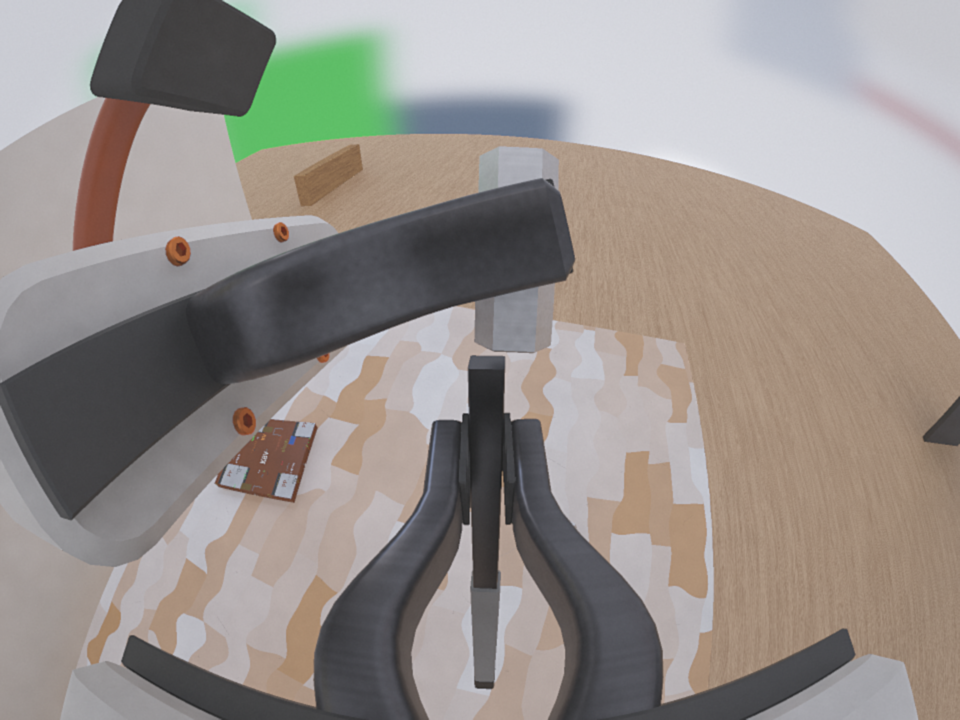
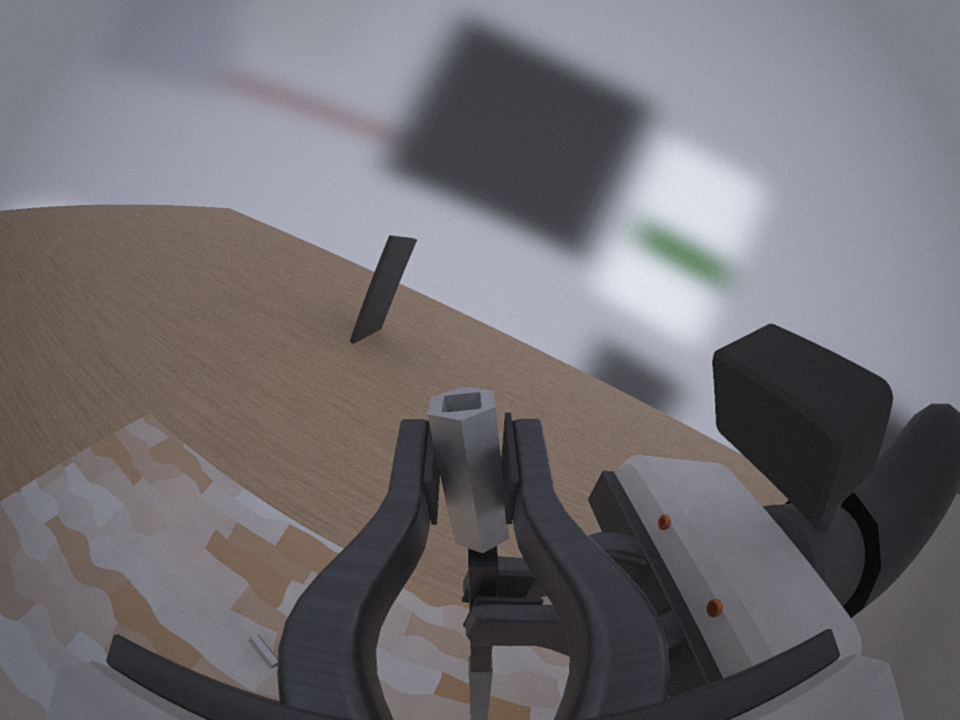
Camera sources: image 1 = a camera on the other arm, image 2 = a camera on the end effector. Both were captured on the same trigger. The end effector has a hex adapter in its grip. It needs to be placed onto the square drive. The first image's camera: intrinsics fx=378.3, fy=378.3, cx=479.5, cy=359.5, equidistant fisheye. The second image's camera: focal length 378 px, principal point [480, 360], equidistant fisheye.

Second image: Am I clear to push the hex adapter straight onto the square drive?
No. Swing the hex adapter's back end 7° to the right, pivoting on its leading end. Move the hex adapter 4.4 mm toward the viewer. Then slide it straight on.
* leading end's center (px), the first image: [512, 345]
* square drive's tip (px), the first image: [487, 361]
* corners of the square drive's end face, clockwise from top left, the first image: [470, 355], [505, 355], [505, 369], [467, 368]
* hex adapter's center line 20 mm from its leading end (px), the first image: [517, 226]
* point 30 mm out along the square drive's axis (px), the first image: [486, 183]
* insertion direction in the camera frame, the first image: [0.00, 0.93, 0.37]
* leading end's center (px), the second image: [482, 531]
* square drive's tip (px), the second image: [483, 555]
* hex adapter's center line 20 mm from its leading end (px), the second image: [470, 458]
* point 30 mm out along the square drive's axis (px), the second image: [485, 442]
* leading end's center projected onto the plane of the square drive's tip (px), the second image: [481, 540]
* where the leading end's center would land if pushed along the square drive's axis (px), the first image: [512, 362]

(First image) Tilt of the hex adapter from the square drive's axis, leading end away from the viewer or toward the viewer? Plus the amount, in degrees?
7° toward
